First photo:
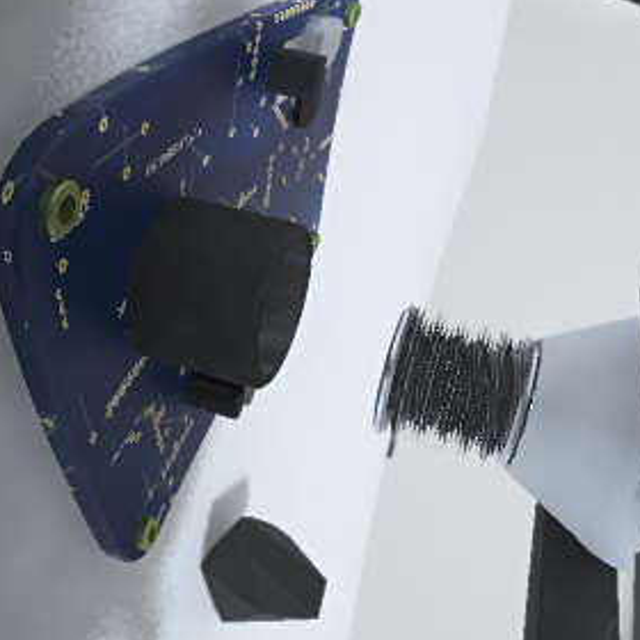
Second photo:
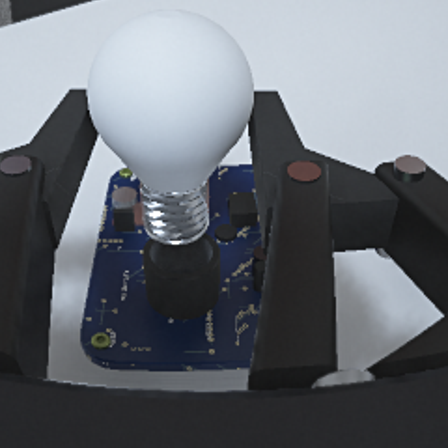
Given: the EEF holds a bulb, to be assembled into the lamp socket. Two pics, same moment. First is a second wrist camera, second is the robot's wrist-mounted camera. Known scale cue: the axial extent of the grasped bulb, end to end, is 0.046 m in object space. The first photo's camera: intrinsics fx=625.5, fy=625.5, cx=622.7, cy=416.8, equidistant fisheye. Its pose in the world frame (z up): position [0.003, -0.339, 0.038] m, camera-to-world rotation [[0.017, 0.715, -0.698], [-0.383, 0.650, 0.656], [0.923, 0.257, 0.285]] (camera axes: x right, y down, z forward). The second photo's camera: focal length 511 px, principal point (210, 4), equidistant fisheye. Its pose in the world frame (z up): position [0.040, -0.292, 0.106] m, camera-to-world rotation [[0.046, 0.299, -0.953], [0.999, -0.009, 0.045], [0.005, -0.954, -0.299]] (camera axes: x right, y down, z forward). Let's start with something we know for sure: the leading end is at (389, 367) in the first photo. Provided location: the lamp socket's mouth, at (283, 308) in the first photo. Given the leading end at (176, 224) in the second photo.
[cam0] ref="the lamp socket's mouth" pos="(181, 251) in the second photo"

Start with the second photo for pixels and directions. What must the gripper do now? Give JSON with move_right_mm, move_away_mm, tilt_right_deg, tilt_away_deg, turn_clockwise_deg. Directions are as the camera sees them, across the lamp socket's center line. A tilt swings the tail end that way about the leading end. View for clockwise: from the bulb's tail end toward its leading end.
{"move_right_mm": 0.9, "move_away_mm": 5.2, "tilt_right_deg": 0, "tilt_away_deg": 0, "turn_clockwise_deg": 0}
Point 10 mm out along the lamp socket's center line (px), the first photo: (368, 331)
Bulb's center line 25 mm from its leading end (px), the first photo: (622, 430)
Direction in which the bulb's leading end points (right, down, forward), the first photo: [-0.93, -0.25, -0.28]
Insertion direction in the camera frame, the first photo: [-0.92, -0.26, -0.29]
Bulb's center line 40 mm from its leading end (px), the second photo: (169, 48)
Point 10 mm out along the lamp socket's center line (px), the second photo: (180, 220)
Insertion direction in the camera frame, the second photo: [-0.01, 0.95, 0.30]
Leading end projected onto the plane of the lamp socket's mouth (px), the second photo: (178, 267)
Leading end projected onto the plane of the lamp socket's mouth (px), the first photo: (265, 333)
